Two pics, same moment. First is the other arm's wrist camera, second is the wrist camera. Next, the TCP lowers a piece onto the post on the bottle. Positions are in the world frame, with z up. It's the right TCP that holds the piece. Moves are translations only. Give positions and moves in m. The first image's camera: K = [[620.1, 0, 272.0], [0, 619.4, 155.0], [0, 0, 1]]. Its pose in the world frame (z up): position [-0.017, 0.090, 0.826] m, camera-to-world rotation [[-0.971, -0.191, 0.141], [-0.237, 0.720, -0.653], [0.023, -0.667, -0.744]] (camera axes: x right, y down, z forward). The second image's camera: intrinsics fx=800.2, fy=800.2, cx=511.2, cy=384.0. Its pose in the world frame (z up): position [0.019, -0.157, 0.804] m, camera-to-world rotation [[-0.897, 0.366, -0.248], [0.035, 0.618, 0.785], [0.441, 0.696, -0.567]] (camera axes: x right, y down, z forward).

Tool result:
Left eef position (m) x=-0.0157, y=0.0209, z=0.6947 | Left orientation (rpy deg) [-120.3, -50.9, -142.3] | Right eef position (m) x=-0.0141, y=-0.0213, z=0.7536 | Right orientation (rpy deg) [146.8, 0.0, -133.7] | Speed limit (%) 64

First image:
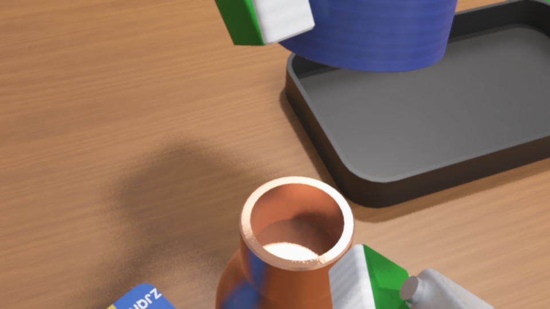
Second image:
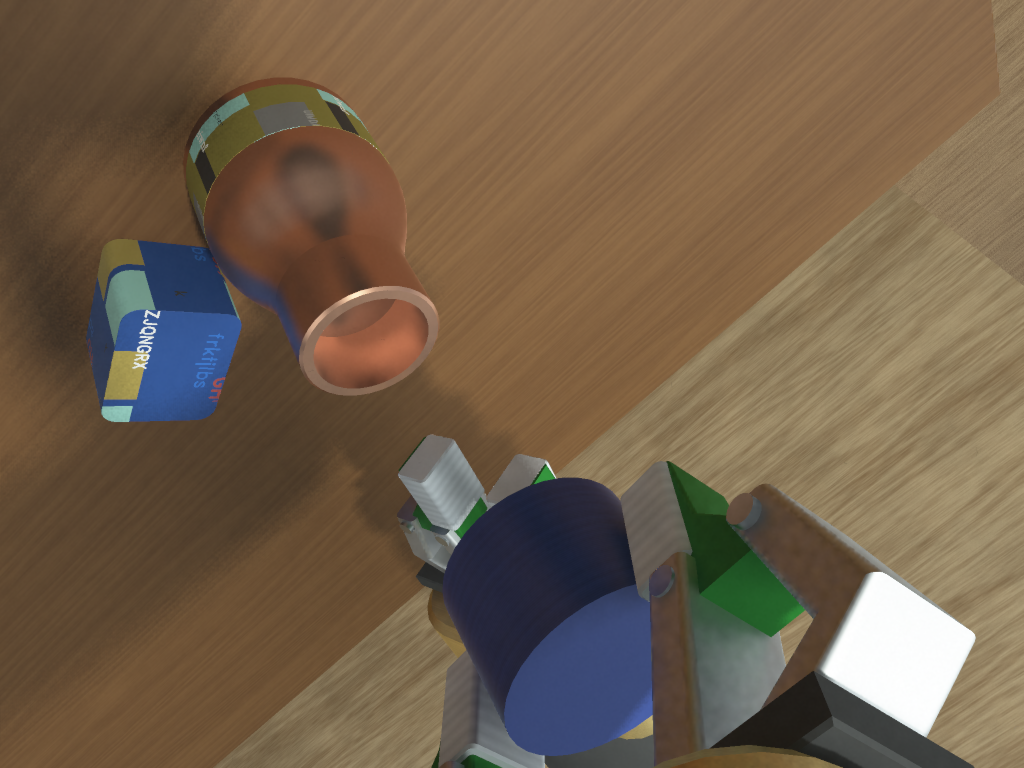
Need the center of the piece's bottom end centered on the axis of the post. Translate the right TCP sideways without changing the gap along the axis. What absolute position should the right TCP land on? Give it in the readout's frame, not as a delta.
x=-0.0053, y=-0.0189, z=0.7536
